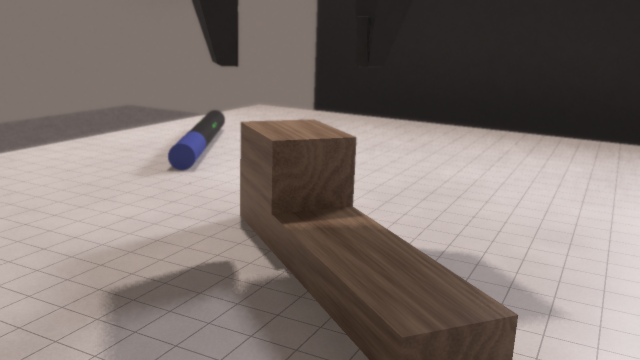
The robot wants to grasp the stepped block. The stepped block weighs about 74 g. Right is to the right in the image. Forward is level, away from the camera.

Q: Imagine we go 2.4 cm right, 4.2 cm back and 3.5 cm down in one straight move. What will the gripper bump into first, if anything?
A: Nothing
